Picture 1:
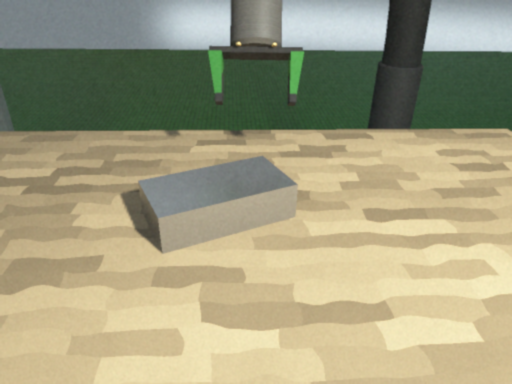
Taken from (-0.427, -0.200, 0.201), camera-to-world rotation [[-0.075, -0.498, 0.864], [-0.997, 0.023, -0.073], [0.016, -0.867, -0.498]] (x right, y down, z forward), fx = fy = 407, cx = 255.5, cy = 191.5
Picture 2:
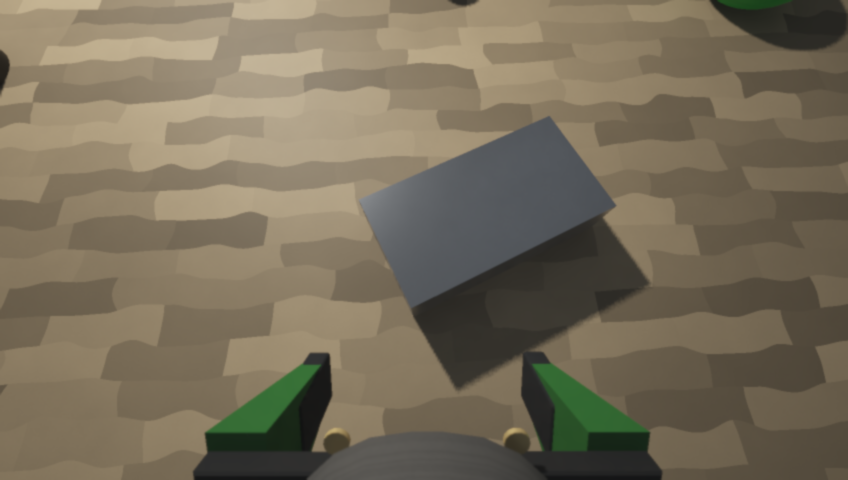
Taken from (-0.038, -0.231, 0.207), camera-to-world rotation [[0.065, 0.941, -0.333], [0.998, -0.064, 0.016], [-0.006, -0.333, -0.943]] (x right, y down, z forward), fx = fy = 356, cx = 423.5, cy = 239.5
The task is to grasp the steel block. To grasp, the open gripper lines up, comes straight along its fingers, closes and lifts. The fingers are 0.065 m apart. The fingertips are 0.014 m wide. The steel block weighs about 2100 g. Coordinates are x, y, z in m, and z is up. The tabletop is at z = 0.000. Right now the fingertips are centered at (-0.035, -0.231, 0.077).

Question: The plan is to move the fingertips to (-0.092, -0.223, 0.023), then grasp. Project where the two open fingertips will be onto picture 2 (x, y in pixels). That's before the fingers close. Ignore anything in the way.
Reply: (374, 256) and (495, 256)

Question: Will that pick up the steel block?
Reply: No.

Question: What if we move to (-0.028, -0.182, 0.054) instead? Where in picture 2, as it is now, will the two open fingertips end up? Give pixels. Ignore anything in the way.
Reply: (469, 384) and (633, 383)

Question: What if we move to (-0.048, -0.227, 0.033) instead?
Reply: (363, 342) and (501, 342)

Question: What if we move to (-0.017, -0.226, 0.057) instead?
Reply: (357, 423) and (529, 423)

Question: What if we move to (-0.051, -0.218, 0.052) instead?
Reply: (378, 331) and (532, 330)
